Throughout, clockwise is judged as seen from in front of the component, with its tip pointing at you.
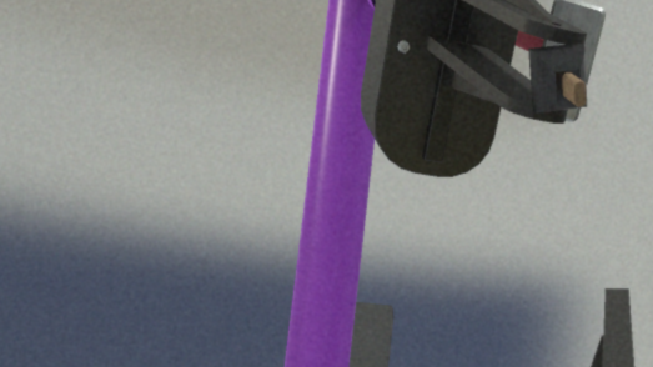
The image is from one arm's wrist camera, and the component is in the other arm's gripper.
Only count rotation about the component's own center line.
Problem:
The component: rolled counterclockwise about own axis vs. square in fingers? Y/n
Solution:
Yes
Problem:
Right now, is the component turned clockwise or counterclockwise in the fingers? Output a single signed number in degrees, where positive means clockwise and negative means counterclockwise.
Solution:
-18
